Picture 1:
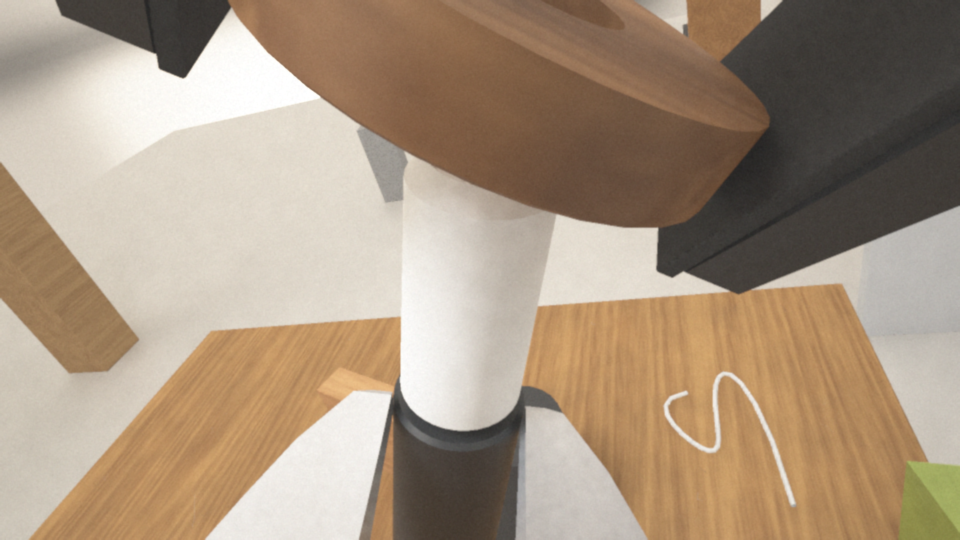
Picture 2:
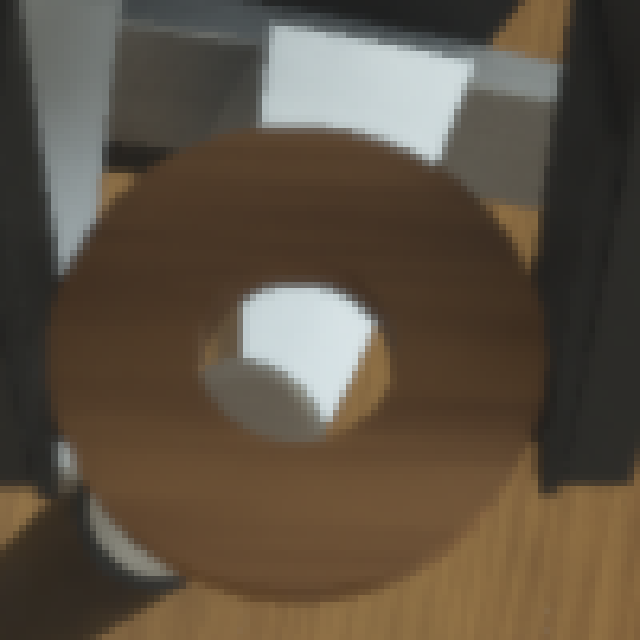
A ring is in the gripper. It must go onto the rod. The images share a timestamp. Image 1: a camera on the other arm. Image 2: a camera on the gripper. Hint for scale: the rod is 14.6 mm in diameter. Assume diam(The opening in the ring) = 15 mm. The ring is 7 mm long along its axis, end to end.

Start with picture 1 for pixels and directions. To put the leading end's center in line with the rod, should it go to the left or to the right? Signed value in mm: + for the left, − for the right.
-0.6
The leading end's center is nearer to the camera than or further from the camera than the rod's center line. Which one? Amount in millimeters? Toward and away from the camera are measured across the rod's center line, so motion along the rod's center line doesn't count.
nearer, 3.0 mm
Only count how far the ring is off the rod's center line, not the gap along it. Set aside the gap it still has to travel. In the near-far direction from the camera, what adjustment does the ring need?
Move it farther from the camera.
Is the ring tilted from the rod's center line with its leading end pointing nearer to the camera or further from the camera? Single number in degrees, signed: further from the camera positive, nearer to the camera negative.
0
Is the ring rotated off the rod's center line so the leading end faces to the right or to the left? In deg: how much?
left, 19°
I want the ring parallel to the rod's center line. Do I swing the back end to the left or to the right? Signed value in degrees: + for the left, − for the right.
19
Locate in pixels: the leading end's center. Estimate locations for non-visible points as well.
(488, 67)
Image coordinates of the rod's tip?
(485, 158)
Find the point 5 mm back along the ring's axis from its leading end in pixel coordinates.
(517, 3)
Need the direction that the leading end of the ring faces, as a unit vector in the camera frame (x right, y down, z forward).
[-0.42, 0.71, 0.57]
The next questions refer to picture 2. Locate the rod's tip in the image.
(254, 434)
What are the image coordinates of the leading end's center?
(296, 374)
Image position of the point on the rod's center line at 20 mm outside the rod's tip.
(338, 373)
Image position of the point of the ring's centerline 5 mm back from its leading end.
(296, 355)
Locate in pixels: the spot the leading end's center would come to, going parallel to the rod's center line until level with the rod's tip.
(261, 401)
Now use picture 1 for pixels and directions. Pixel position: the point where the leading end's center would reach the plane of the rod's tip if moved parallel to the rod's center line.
(477, 172)
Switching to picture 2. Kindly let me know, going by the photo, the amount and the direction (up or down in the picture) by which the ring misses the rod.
Up, 3.0 mm
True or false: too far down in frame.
False
